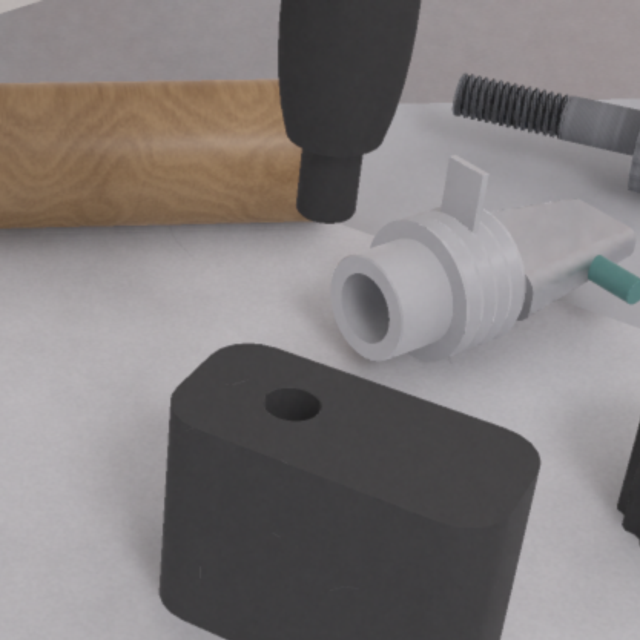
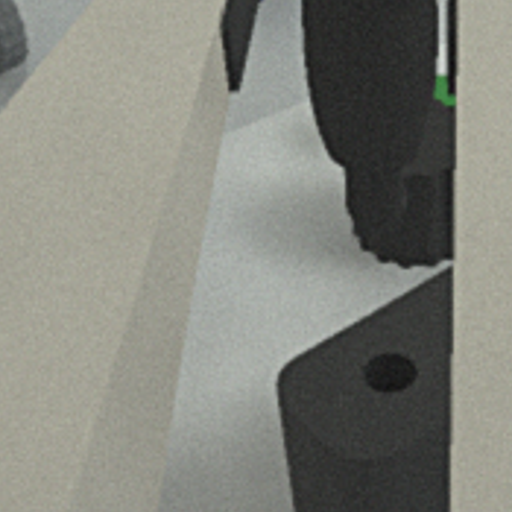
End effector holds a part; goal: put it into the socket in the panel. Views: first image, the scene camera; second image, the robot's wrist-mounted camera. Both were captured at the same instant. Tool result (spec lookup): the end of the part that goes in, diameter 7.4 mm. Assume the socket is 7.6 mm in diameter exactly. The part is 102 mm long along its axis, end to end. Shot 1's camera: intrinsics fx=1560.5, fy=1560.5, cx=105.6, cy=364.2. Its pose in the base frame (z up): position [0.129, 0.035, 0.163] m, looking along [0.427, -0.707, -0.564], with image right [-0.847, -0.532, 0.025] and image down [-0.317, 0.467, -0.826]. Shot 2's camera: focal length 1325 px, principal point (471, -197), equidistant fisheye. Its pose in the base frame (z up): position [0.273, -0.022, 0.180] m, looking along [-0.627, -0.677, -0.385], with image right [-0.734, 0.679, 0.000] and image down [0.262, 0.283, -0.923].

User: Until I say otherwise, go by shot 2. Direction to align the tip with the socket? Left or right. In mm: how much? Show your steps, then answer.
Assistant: Tip at (375, 208), socket at (389, 372)
Gap along the axis ≈ 28.7 mm
Pushed straight in, it lands at (384, 362)
Its miss has a component of 4.4 px left
Scale that way ≈ 7.24 px/mm
Offset = 4.4 / 7.24 = 0.6 mm
Answer: 0.6 mm right

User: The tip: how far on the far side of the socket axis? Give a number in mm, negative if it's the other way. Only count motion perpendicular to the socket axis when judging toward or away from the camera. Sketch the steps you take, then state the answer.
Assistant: Shot 2: tip at (375, 208), socket at (389, 372)
Shot 1: tip at (325, 209), socket at (292, 403)
Let g be the gap along the axis, d the offset away from shot 2's camera, and s the offset to the right in shot 2
s ≈ -0.6 mm
In shot 2 it looks 20.9 mm out along the axis: 0.68 g + 0.73 d = 20.9
In shot 1 it looks 1.4 mm across the axis (right is positive): 0.87 d + 0.49 s = 1.4
Solving: g = 28.6 mm, d = 1.9 mm
Answer: 1.9

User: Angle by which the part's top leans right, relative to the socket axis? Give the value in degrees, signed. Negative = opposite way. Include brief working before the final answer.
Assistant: Tip at (375, 208)
20 mm back along its center line: (371, 80)
If it were straight, that would be at (368, 79)
The difference has a component of 2.9 px right
At about 8.48 px/mm, that's 2.9 / 8.48 = 0.3 mm
Its top leans asin(0.3 / 20) = 1° that way, so its tip points left
Answer: 1

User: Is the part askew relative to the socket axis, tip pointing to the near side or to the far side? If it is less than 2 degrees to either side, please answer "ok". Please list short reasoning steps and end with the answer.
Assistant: Tip at (375, 208)
20 mm back along its center line: (371, 80)
If it were straight, that would be at (368, 79)
The difference has a component of 0.8 px to the near side
At about 4.78 px/mm, that's 0.8 / 4.78 = 0.2 mm
Its top leans asin(0.2 / 20) = 1° that way, so its tip points to the far side
Answer: ok
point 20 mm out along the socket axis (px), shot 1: (306, 275)
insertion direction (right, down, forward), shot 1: [-0.03, 0.83, 0.56]
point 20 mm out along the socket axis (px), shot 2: (383, 268)
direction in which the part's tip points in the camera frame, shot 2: [-0.02, 0.92, 0.39]
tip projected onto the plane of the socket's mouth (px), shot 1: (303, 398)

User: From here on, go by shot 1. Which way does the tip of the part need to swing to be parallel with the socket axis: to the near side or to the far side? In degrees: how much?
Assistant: 1 degree to the near side
